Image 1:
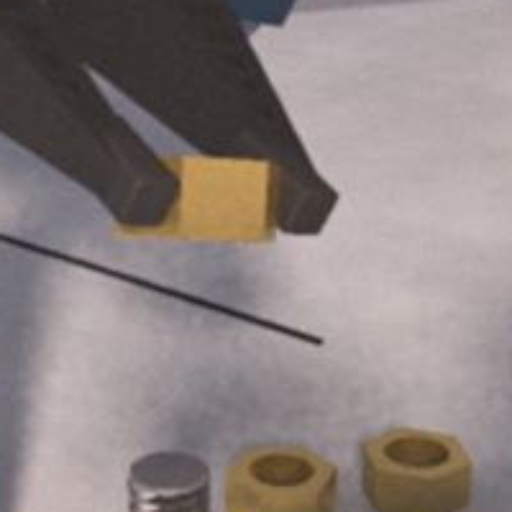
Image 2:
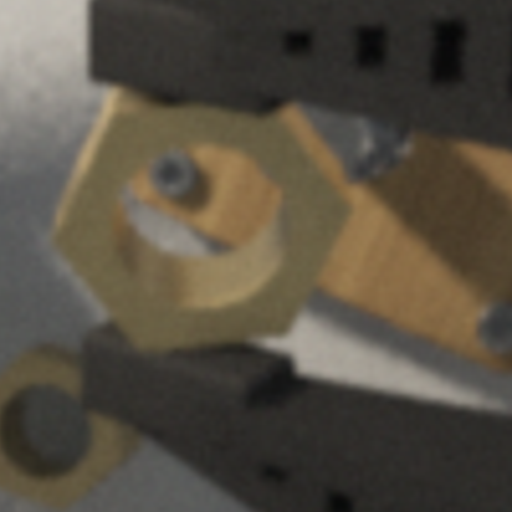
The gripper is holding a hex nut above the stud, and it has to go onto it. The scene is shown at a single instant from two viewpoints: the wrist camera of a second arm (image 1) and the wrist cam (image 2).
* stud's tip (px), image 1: (168, 470)
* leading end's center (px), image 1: (196, 240)
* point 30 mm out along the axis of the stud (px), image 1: (166, 272)
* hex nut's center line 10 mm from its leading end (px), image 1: (200, 163)
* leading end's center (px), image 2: (201, 182)
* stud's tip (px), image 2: (308, 137)
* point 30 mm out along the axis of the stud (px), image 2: (247, 144)
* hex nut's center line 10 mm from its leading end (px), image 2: (201, 227)
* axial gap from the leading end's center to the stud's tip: 34.5 mm
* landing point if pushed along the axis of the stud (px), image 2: (280, 166)
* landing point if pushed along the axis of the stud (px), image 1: (197, 470)

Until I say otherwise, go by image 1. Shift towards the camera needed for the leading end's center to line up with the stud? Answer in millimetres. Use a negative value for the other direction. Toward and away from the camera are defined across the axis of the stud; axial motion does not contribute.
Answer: -0.1

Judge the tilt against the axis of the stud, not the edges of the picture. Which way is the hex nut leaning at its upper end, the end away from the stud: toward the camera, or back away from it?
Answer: Back away from it

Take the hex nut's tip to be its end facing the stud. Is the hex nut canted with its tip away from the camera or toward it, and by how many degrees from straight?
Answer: Tip toward the camera, 21°

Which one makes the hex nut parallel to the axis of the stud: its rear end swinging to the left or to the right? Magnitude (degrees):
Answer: 4 degrees left

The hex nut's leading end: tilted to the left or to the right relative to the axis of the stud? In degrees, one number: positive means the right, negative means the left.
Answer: -4

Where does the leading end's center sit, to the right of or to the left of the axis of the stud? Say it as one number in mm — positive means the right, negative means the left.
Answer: +4.0

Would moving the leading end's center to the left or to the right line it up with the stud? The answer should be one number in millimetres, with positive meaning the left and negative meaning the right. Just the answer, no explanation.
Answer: +4.0

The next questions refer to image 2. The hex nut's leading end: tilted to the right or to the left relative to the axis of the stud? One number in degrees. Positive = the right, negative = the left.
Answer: -12
